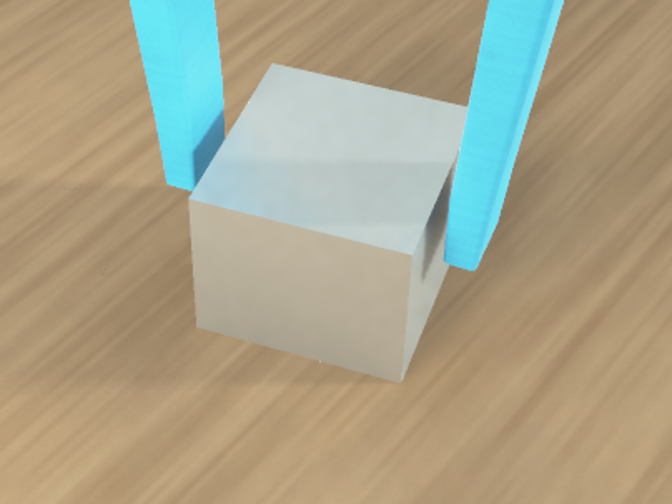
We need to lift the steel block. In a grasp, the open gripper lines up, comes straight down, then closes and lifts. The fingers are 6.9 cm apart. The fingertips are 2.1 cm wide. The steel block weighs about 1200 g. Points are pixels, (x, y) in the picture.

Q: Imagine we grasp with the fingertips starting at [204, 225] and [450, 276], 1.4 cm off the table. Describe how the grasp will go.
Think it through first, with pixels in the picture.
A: Way in: clear.
The fingers overlap it by 3.3 cm from their tips.
Width at the pads: 5.8 cm
Once gripped, the pads press on it head-on.
Weight: about 1200 g
Center of mass: [335, 219], 0.3 cm horizontally from the middle of where it's gripped
The pads can hold that.
Answer: It's held firmly, and lifts cleanly.
